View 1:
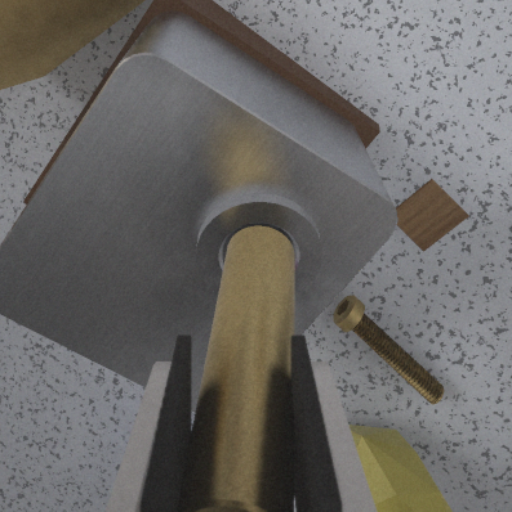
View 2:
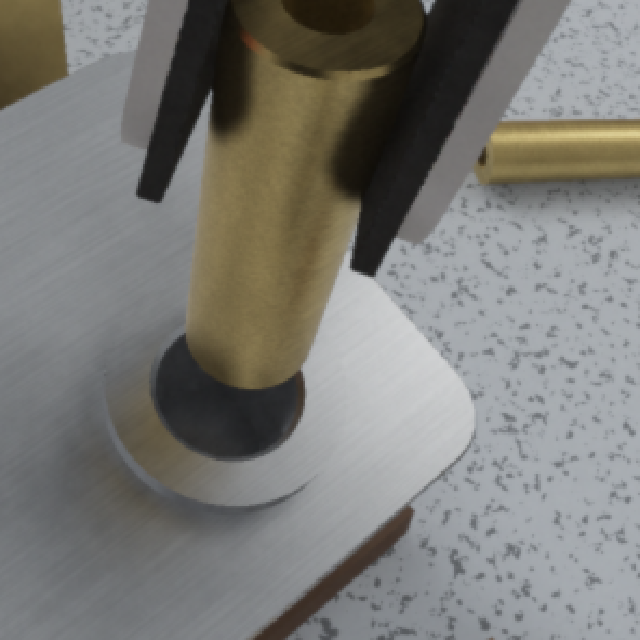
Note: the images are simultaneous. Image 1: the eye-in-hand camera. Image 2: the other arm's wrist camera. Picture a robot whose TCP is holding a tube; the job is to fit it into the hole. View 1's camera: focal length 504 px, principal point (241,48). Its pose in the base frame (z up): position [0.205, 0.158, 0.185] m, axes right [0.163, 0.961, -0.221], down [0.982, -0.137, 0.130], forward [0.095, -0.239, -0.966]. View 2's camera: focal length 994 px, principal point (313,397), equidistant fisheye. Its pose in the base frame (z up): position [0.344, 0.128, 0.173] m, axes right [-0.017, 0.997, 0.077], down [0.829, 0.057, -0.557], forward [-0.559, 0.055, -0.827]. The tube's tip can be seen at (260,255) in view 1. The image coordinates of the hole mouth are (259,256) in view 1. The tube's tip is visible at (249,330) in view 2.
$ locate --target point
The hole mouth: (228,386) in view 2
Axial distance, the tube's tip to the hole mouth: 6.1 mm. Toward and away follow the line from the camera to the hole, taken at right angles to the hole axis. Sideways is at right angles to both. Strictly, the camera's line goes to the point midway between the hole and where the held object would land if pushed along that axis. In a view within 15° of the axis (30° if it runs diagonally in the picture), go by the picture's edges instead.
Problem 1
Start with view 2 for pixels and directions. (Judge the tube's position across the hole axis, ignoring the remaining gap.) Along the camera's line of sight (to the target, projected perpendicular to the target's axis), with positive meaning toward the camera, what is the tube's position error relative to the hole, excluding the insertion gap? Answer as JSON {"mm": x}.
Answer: {"mm": -5}

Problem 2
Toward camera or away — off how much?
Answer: 5 mm away from the camera.

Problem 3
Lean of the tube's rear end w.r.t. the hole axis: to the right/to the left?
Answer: left
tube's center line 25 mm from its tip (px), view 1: (252,341)
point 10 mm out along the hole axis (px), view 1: (260,285)
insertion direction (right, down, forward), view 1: [0.00, -0.29, 0.96]
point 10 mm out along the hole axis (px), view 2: (243,354)
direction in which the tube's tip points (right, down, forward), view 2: [-0.16, 0.40, 0.90]
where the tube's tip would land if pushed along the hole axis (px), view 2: (240,349)
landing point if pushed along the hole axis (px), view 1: (259,238)

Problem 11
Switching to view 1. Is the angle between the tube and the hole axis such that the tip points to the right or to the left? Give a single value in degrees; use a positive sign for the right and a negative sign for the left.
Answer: +6

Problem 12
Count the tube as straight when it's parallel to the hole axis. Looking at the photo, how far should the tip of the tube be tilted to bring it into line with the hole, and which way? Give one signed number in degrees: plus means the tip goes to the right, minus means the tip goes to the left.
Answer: -6°
